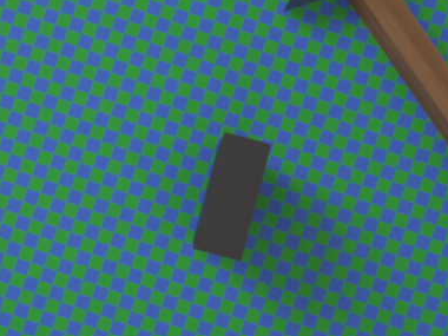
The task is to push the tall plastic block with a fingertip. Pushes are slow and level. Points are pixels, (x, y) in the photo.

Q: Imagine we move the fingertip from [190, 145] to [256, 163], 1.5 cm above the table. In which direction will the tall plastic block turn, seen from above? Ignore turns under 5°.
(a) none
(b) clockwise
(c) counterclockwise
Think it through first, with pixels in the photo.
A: In the photo, it goes mostly right.
The center of mass is at [227, 198].
The push's line passes above the center of mass.
Pushing right, above the center of mass, turns it clockwise.
Answer: b
